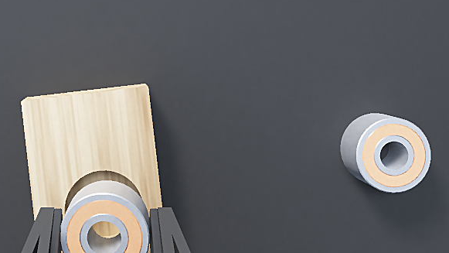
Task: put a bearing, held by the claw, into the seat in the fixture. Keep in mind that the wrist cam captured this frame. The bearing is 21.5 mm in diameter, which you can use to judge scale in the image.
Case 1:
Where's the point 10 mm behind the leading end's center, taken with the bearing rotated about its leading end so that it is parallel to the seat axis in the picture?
[107, 237]
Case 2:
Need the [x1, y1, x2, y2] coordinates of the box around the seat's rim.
[64, 170, 143, 249]
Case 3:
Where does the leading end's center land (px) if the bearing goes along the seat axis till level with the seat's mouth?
[107, 204]
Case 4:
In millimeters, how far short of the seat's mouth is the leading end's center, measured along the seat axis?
14 mm
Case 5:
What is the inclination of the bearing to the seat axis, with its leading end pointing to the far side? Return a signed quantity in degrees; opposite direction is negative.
-2
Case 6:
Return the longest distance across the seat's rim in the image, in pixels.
79 px
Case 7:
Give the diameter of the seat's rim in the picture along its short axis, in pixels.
78 px
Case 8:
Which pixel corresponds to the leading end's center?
[107, 222]
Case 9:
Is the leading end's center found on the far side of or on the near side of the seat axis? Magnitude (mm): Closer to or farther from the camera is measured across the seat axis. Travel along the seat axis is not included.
Near side, 1 mm
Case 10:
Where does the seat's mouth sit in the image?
[104, 210]
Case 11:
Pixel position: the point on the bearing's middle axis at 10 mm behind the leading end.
[104, 238]
